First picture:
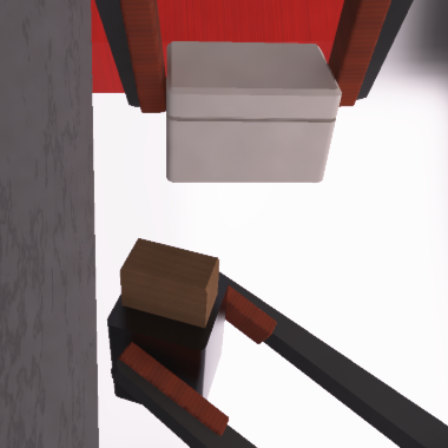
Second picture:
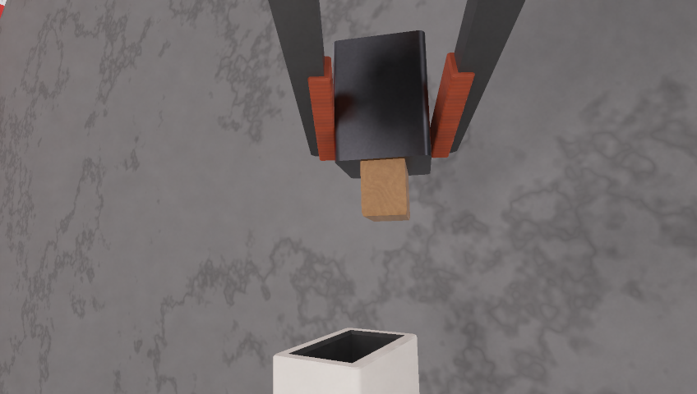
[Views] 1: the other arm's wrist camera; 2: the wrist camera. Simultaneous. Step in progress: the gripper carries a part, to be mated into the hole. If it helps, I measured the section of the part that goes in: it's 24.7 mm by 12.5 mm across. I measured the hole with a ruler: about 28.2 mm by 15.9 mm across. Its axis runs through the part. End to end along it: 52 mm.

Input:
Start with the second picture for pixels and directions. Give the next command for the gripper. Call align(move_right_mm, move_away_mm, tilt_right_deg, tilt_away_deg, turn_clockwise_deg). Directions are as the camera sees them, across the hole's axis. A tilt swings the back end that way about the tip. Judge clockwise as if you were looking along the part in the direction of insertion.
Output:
align(-11.5, -13.2, 0, 0, 19)
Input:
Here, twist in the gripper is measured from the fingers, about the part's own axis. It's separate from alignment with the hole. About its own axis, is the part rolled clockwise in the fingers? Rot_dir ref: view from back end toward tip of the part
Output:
yes
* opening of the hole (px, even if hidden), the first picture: (241, 153)
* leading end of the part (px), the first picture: (170, 262)
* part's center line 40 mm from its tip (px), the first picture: (170, 350)
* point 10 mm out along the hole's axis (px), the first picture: (237, 185)
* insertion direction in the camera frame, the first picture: [0.04, -0.80, -0.60]
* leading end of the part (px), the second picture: (388, 218)
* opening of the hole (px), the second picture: (351, 343)
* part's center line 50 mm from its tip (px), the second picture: (382, 64)
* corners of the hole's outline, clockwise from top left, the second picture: (293, 353), (351, 330), (400, 335), (350, 361)
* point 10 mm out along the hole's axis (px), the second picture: (350, 304)
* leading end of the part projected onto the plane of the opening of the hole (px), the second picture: (392, 332)
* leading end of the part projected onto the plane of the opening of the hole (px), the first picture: (170, 163)
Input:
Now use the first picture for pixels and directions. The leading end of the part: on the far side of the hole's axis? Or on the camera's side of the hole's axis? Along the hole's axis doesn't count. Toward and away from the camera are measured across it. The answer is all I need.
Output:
camera's side
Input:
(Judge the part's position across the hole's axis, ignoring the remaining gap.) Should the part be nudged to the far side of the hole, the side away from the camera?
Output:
Yes
